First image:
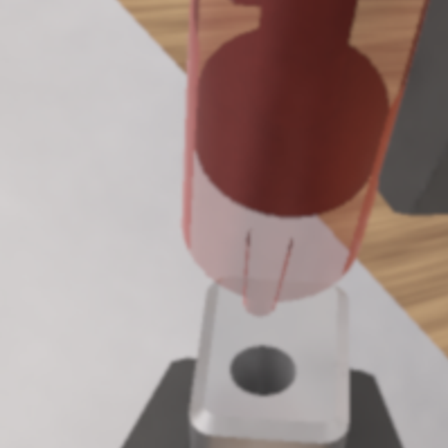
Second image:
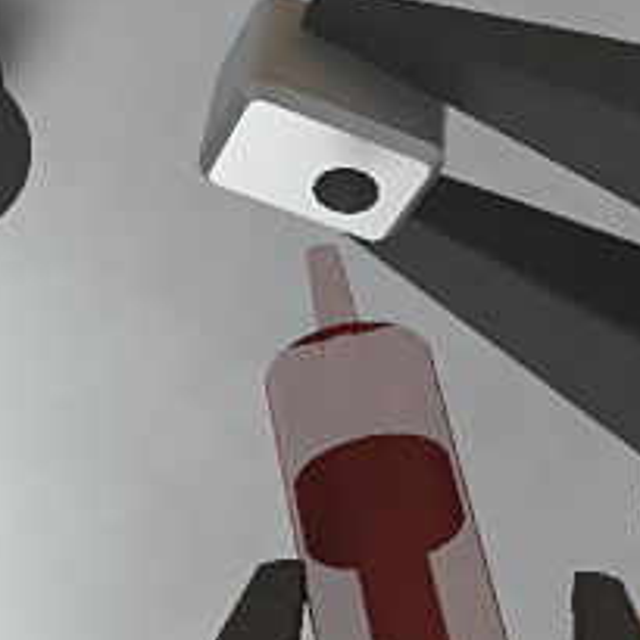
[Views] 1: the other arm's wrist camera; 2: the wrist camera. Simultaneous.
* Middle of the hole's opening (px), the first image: (263, 370)
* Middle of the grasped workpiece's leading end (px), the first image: (259, 301)
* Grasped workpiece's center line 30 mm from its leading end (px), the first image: (290, 117)
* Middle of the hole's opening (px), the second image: (346, 191)
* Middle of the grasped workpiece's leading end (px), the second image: (322, 253)
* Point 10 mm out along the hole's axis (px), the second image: (338, 260)
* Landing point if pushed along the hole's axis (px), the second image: (330, 190)
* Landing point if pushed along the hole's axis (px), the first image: (256, 359)
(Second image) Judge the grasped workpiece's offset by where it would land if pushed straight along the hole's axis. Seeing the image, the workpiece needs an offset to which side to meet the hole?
The right
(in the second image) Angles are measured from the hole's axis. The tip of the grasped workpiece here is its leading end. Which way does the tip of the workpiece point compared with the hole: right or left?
Left
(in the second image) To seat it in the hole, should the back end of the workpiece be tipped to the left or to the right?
left
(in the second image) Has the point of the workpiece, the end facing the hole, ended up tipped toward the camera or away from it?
Toward the camera
